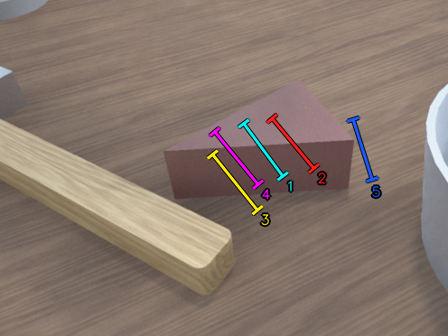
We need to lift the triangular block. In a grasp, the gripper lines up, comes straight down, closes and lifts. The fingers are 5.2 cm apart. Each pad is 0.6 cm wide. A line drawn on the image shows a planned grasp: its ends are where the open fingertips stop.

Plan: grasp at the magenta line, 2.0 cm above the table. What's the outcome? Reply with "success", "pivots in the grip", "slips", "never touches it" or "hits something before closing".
success
